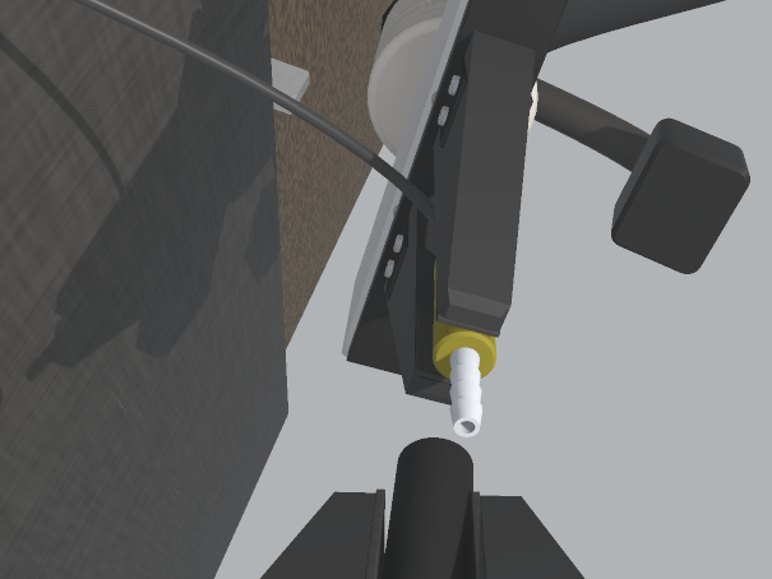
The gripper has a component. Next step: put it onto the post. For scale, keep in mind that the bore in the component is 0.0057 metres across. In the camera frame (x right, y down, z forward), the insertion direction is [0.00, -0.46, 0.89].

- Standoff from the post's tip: 11 mm
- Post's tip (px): (466, 427)

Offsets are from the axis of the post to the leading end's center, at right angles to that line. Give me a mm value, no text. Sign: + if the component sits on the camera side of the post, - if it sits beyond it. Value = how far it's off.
4

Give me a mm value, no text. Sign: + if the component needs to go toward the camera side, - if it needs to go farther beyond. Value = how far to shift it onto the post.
-4
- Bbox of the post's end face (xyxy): [453, 417, 479, 437]

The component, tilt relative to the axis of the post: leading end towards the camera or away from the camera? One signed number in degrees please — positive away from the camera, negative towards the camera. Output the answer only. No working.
1
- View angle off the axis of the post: 43 degrees
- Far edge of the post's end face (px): (466, 437)
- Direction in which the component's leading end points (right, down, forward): [0.05, -0.44, 0.90]
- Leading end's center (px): (435, 464)

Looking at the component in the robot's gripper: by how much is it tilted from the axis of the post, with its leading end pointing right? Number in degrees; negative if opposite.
3

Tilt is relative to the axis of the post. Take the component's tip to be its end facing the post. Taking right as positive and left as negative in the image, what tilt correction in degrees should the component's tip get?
-3°
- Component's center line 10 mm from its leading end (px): (431, 521)
